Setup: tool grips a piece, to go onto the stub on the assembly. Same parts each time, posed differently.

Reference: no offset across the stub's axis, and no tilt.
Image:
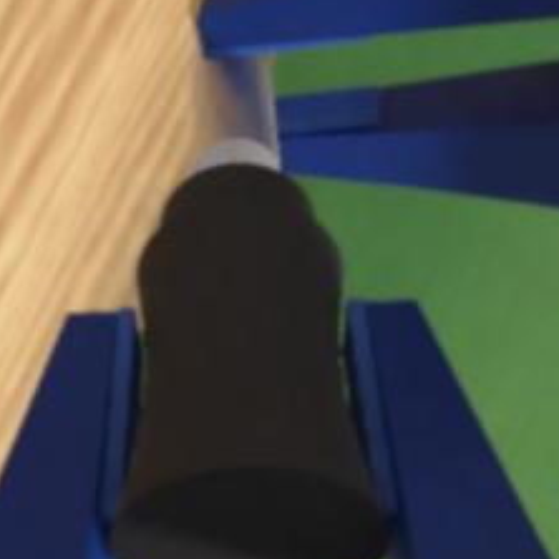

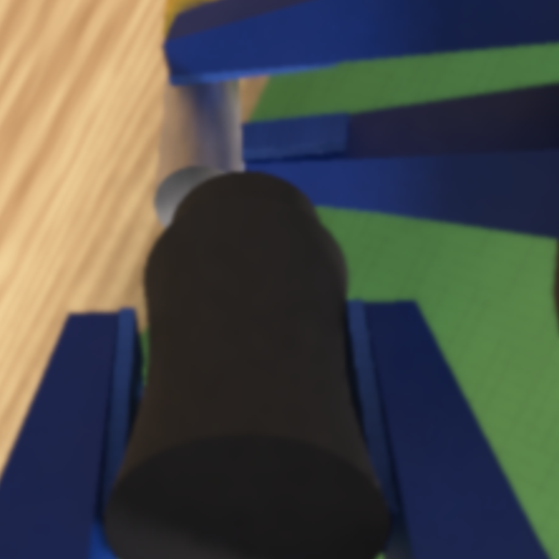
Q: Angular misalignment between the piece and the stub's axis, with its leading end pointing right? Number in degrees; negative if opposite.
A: 1
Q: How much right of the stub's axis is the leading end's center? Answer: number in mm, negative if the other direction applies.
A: 7
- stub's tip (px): (198, 204)

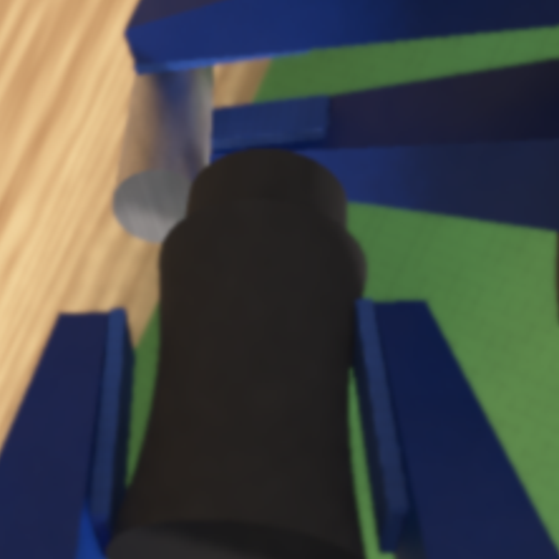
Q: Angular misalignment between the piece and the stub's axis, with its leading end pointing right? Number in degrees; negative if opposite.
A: 4
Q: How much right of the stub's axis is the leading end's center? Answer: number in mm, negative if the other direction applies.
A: 15
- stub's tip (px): (159, 208)
